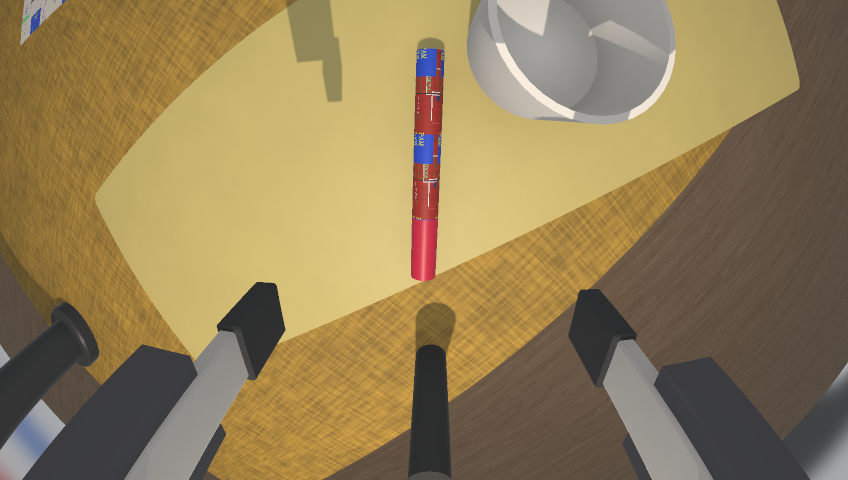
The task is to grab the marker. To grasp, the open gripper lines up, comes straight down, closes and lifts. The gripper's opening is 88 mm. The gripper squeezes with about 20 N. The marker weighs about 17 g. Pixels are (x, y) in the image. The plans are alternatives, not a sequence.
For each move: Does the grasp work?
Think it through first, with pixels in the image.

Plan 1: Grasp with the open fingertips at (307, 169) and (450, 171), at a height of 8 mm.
Way in: clear.
The fingers overlap it by 8 mm from their tips.
Width at the pads: 15 mm
Once gripped, the pads press on it head-on.
Weight: about 17 g
Center of mass: (426, 168), 1 mm horizontally from the middle of where it's gripped
The pads can hold that.
Answer: Yes.

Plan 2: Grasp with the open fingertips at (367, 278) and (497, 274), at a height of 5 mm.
Way in: clear.
The fingers overlap it by 11 mm from their tips.
Width at the pads: 15 mm
Once gripped, the pads press on it head-on.
Weight: about 17 g
Center of mass: (426, 168), 69 mm horizontally from the middle of where it's gripped
The pads can hold that.
Answer: Yes.
